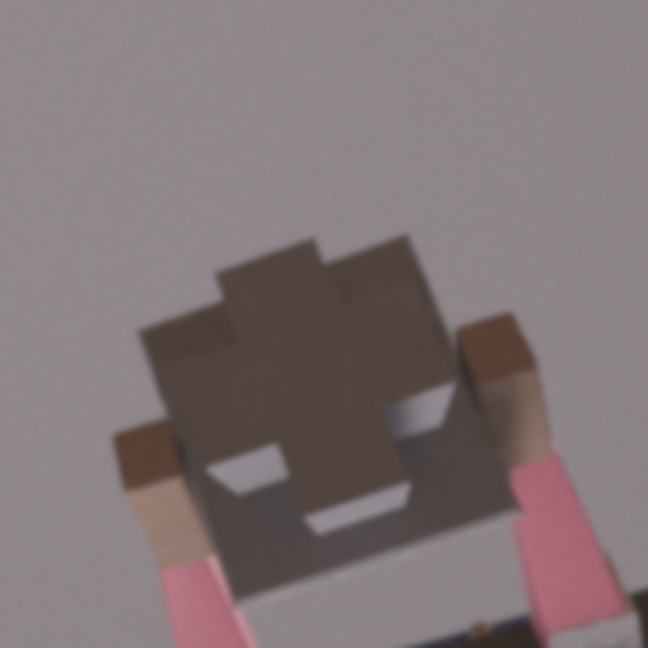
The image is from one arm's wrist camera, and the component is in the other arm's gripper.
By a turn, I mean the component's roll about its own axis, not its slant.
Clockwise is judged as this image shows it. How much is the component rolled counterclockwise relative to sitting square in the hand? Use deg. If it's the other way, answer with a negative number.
2
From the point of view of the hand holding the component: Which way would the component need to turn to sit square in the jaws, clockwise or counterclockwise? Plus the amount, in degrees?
counterclockwise, 2 deg
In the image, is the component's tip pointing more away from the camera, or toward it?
toward
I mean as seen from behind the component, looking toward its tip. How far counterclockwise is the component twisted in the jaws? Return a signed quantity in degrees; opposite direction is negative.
-2
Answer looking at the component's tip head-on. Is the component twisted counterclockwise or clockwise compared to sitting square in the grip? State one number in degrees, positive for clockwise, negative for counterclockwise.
-2
